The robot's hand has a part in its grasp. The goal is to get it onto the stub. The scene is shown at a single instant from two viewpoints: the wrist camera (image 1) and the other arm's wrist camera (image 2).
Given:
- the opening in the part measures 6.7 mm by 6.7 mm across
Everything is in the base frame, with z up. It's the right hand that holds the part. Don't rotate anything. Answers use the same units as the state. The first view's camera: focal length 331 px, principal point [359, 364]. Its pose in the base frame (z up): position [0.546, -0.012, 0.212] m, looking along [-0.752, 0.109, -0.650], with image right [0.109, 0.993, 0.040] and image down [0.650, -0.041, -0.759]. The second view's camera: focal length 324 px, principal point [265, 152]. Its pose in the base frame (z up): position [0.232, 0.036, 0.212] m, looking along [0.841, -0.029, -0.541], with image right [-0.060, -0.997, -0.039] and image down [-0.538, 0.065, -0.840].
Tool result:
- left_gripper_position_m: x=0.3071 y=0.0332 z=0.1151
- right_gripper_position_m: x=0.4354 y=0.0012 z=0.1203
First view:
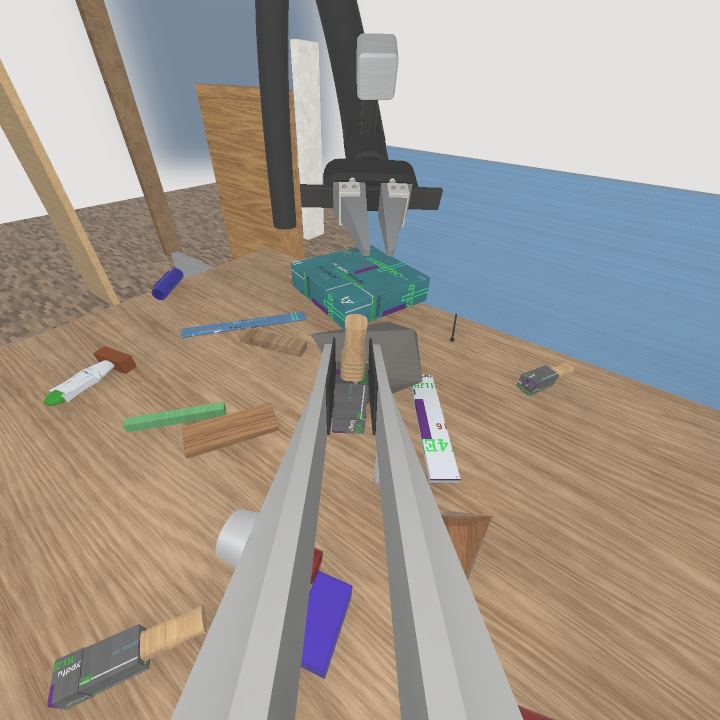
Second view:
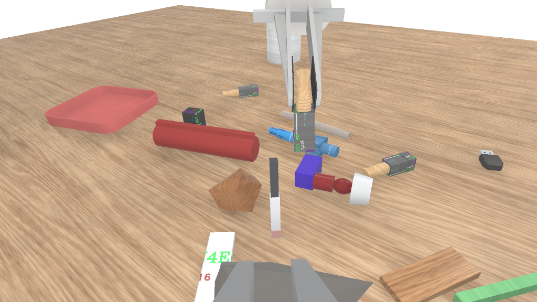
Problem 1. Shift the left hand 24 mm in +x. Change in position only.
x=0.0240 y=0.0000 z=0.0000

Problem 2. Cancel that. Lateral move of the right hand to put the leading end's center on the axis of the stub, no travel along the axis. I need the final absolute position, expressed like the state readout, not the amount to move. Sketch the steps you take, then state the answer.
Now at x=0.4354 y=0.0012 z=0.1203
Move by x=-0.0100 y=0.0241 z=0.0000
x: 0.4354 - 0.0100 = 0.4254
y: 0.0012 + 0.0241 = 0.0253
z: 0.1203 + 0.0000 = 0.1203
Answer: x=0.4254 y=0.0253 z=0.1203
